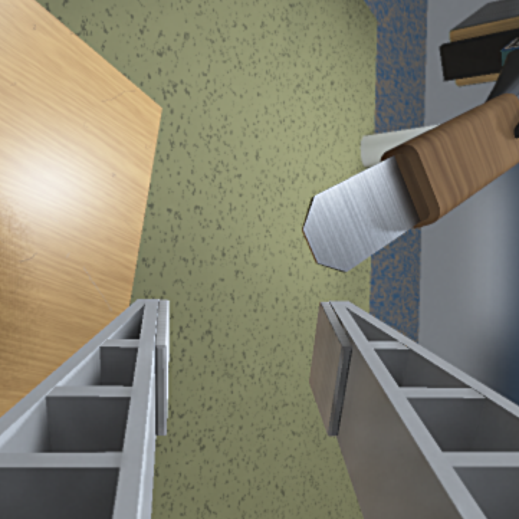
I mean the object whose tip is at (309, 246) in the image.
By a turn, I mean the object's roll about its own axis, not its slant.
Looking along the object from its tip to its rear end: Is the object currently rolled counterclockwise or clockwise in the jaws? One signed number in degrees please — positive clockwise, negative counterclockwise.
-18
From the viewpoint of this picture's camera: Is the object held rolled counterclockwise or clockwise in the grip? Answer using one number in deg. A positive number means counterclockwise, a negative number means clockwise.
18
